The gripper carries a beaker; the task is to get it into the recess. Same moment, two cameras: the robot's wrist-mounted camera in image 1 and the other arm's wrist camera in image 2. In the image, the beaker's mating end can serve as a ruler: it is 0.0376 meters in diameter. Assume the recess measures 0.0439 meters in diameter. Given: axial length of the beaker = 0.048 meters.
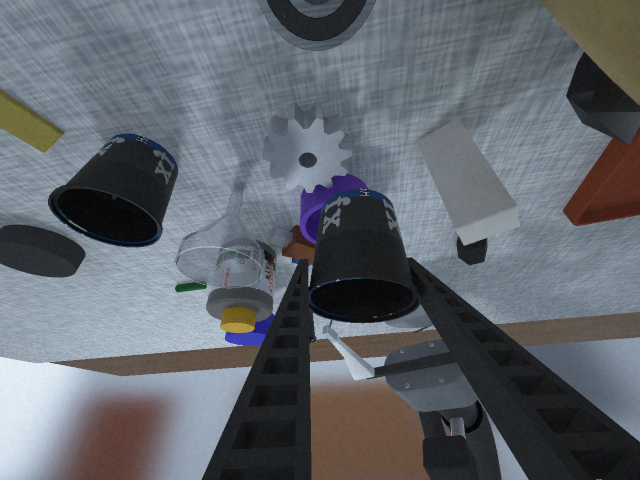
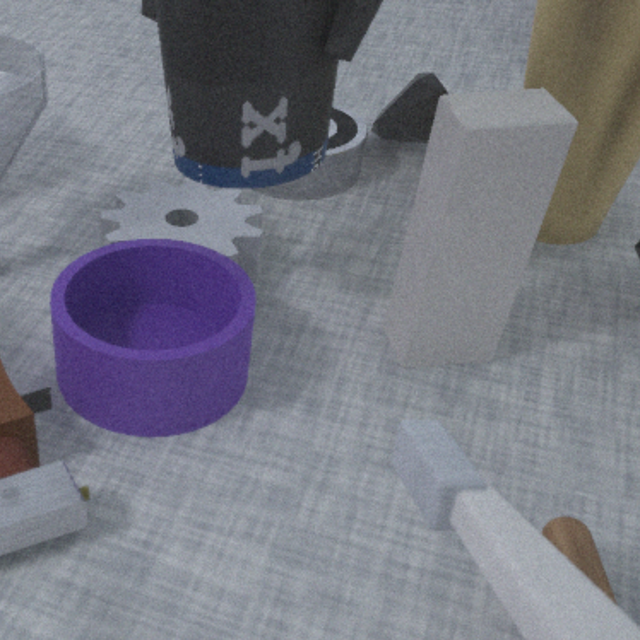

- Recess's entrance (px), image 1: (337, 226)
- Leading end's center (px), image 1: (356, 215)
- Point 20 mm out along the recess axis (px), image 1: (339, 250)
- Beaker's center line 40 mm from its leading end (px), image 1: (360, 286)
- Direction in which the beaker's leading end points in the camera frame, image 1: [0.05, -0.81, 0.59]
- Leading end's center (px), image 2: (248, 154)
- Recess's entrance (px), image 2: (152, 294)
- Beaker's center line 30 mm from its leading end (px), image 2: (249, 30)
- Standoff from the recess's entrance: 23 mm
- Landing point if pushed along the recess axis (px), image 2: (241, 232)
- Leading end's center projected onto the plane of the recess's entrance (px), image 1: (352, 185)
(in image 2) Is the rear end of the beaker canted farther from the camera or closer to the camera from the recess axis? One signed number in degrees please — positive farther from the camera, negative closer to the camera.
2
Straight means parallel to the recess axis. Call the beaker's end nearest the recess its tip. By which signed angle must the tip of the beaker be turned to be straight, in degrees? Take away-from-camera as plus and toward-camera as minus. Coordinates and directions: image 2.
+2°
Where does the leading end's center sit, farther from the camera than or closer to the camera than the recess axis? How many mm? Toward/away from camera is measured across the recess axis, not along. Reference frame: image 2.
Farther, 30 mm
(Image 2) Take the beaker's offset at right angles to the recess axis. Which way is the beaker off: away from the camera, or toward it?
away
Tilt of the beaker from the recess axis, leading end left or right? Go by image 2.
Right
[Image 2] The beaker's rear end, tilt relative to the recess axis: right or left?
Left
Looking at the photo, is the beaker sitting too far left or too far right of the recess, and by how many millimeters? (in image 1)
Too far right, 12 mm
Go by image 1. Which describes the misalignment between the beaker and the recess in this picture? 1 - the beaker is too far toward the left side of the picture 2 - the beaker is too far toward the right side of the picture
2
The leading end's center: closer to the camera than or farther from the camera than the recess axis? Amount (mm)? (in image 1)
Closer, 35 mm
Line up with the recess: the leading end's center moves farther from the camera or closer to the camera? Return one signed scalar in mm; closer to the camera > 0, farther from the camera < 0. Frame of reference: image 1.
-35
